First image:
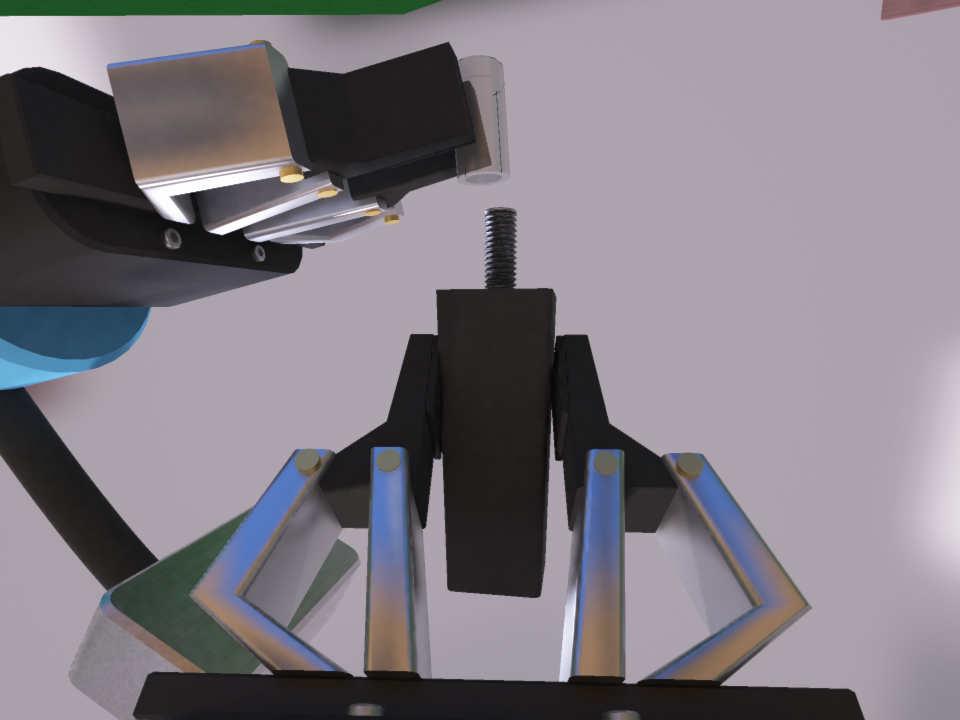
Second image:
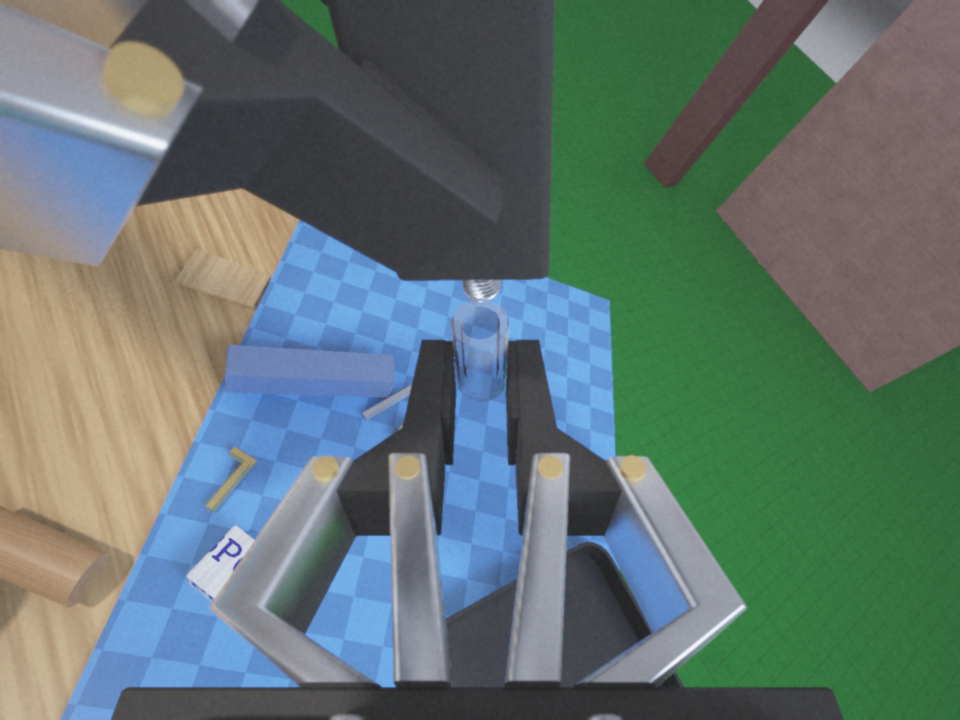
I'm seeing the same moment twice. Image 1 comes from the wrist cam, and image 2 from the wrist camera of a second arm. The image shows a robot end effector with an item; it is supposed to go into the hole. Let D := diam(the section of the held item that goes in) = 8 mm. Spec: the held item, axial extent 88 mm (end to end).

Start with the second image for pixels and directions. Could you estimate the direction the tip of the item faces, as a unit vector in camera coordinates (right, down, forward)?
[0.06, 0.49, 0.87]
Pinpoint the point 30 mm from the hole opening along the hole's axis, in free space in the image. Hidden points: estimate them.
[477, 219]
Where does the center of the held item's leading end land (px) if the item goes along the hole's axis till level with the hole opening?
[482, 309]
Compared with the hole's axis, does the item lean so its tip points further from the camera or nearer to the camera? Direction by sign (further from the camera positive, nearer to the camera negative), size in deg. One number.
4
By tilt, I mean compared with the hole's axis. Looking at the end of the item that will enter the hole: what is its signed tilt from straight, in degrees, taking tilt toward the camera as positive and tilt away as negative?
-4°
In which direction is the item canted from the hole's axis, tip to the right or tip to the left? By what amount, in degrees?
3° right
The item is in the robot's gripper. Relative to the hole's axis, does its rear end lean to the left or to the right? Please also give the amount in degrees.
3° left
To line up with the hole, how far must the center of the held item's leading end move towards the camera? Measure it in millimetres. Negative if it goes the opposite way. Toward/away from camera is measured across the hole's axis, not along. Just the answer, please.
3.5
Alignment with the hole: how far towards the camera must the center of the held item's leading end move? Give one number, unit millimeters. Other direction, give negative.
3.5
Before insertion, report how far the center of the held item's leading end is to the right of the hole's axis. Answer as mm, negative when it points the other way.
0.6
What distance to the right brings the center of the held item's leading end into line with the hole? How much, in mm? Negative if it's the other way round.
-0.6
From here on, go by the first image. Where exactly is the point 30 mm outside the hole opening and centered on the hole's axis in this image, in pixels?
[492, 305]
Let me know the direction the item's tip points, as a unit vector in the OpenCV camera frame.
[0.00, -1.00, -0.02]
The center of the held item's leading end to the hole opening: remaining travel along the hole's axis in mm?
7.8 mm
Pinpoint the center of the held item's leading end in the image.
[500, 210]
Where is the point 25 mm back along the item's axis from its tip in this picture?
[500, 315]
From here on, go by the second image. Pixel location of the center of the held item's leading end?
[481, 287]
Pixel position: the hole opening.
[479, 322]
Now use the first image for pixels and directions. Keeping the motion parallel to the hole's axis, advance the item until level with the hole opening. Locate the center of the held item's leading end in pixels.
[498, 177]
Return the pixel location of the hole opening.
[483, 178]
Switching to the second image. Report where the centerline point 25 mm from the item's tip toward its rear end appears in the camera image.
[472, 199]
